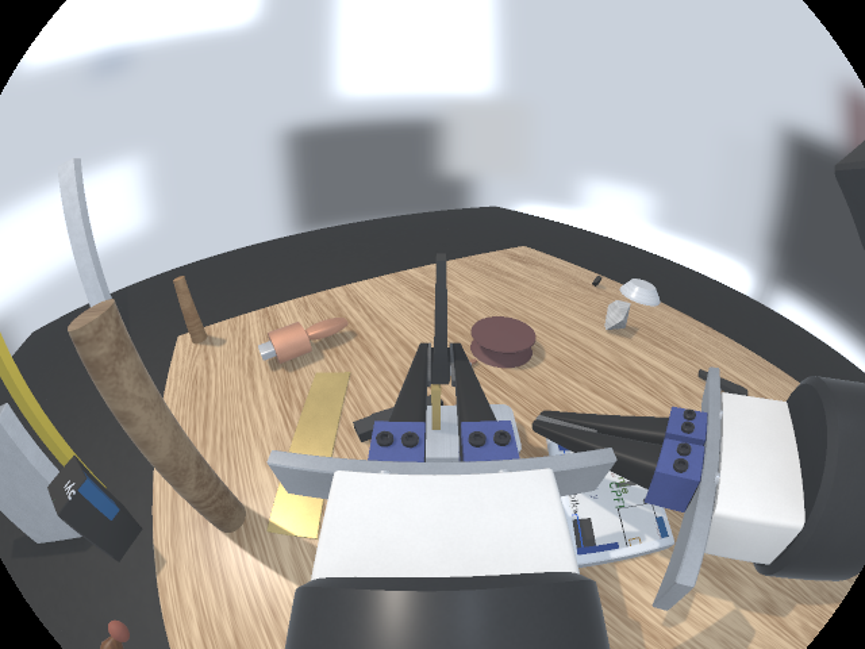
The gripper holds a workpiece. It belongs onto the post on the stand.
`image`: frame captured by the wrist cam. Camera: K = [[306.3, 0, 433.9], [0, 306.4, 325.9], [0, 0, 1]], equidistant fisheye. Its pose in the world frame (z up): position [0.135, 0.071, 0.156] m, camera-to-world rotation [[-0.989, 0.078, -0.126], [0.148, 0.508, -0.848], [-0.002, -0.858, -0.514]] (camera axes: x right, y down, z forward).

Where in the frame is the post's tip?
(436, 383)
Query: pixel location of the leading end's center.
(440, 376)
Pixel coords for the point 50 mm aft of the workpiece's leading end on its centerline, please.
(441, 284)
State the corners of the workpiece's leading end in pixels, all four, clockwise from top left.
(431, 369), (448, 369), (449, 384), (431, 384)
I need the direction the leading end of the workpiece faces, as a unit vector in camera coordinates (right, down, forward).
[0.00, 0.86, 0.51]
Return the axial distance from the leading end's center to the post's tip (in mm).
5.7 mm
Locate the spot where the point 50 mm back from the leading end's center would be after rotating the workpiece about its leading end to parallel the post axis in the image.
(441, 284)
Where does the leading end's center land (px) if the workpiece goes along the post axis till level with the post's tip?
(440, 385)
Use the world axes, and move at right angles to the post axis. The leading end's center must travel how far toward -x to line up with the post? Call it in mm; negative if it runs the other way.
-1.8
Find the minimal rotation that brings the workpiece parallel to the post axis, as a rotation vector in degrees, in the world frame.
[0, 0, 0]
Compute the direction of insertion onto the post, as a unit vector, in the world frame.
[0.00, 0.00, -1.00]
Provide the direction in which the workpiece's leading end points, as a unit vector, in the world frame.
[0.00, 0.01, -1.00]
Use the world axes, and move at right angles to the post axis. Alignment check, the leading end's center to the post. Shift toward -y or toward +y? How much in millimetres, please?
-y, 1.9 mm
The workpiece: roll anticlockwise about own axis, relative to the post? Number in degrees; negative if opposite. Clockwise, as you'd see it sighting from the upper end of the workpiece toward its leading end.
0
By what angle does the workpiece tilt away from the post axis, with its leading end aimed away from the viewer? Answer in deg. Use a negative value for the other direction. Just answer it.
0
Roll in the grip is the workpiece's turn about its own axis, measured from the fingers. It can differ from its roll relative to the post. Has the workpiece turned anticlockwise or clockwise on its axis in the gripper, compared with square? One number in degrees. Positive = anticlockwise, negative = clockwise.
0
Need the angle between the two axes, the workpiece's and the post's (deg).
0°
